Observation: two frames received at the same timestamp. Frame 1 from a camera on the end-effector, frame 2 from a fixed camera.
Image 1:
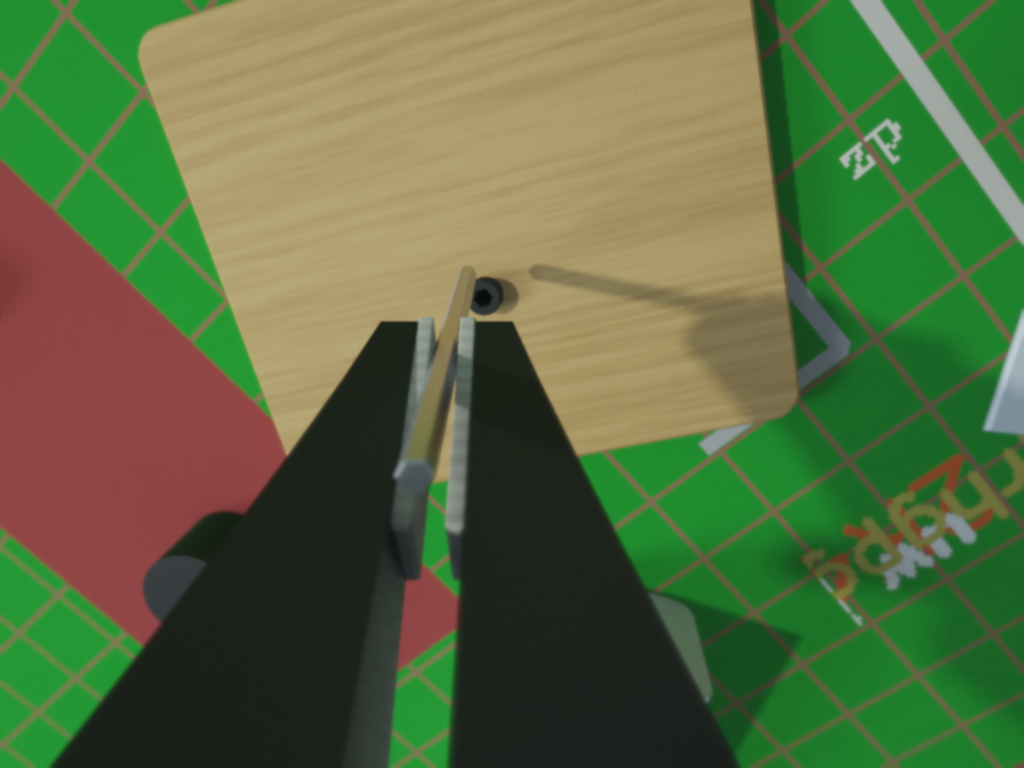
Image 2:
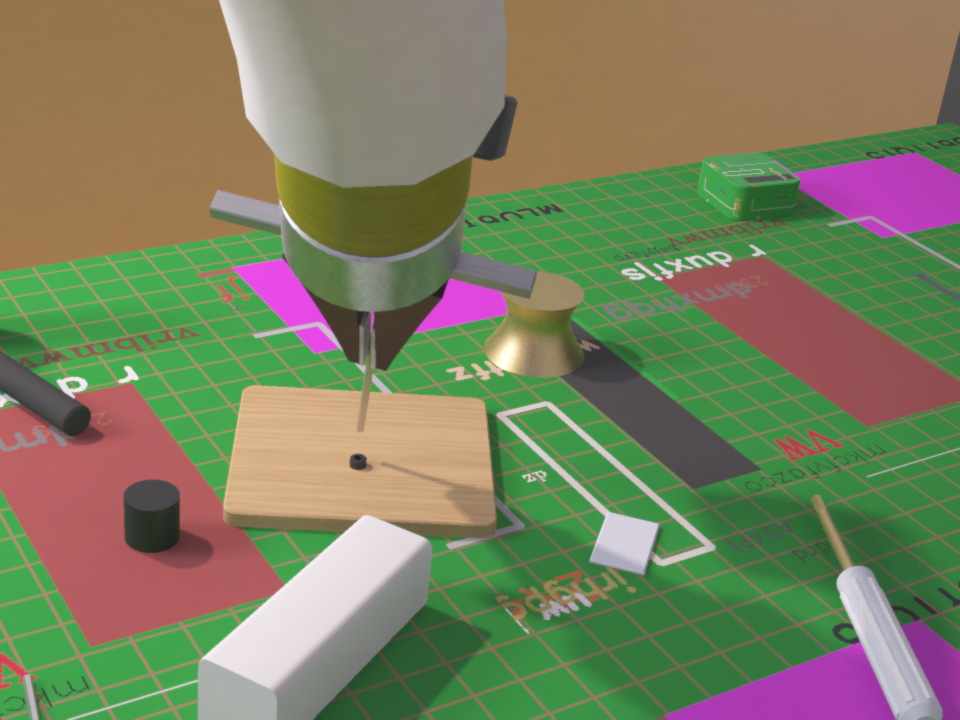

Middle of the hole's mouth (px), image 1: x=483, y=298
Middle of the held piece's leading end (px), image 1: x=467, y=273
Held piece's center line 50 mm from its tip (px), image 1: x=438, y=388
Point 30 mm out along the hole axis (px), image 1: x=456, y=340
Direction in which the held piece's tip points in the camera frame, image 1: [0.00, -0.39, 0.92]
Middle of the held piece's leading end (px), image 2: x=359, y=430
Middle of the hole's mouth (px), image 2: x=358, y=457
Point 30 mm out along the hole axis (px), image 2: x=362, y=391
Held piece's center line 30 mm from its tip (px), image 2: x=369, y=368
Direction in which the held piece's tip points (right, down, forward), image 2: [-0.17, 0.82, 0.55]
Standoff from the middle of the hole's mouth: 8.7 mm
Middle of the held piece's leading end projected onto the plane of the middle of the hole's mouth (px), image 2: x=358, y=449
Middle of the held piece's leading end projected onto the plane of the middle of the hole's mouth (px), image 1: x=474, y=265
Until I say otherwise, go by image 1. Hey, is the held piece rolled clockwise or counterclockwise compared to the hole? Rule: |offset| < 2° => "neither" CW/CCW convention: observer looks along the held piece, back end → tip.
Clockwise
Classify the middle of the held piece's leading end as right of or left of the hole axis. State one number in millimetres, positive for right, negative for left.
-1.5
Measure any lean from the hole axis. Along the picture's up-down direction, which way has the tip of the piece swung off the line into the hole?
Upward
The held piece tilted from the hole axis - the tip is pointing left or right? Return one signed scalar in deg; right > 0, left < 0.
-5
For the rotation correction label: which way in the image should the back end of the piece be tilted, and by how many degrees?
Left, 5°
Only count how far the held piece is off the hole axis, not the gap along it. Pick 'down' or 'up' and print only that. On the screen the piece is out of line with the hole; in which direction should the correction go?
down
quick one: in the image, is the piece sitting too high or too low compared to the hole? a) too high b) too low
a
